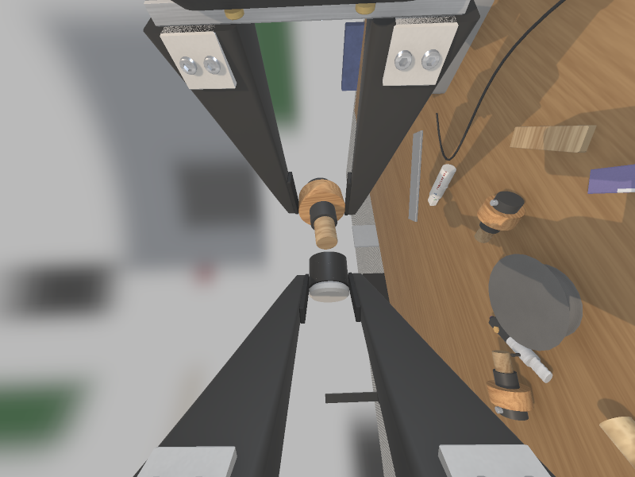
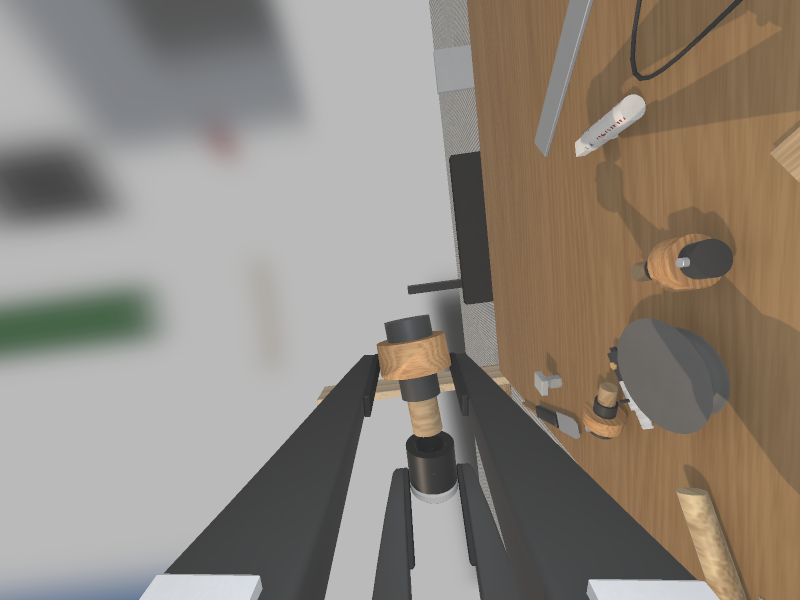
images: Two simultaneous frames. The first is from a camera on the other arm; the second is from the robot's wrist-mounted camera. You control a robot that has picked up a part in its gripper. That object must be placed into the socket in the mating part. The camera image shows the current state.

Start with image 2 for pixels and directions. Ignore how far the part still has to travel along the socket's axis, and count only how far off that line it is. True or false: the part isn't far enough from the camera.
True

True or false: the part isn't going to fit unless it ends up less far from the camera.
False

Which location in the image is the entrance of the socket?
[429, 442]

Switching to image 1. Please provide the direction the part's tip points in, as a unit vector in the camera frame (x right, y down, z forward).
[0.09, 0.78, -0.62]

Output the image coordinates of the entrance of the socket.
[327, 260]

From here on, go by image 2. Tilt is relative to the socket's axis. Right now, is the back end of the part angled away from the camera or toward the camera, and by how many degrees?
Away from the camera, 7.3 degrees

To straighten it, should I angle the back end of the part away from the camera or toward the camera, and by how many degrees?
Toward the camera, 7.3 degrees

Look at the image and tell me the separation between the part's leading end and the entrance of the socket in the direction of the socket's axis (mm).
9.9 mm

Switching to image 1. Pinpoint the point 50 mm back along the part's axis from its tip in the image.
[319, 193]

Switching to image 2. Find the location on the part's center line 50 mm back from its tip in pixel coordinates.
[408, 329]

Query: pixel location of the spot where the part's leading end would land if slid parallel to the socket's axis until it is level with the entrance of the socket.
[430, 449]

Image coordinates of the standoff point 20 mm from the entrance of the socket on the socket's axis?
[425, 405]

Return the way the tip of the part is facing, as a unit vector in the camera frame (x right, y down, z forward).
[0.19, 0.98, -0.01]

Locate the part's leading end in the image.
[428, 430]

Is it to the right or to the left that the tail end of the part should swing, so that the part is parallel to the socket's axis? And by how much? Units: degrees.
Right, 4.7 degrees

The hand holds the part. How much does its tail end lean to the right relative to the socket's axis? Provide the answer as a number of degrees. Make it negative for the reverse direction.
-4.7

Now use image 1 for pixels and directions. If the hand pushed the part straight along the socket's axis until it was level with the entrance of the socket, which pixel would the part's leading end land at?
[327, 256]

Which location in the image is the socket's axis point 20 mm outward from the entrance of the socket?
[326, 234]

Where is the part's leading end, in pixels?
[327, 243]

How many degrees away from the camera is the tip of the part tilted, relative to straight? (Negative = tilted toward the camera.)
-7.2°
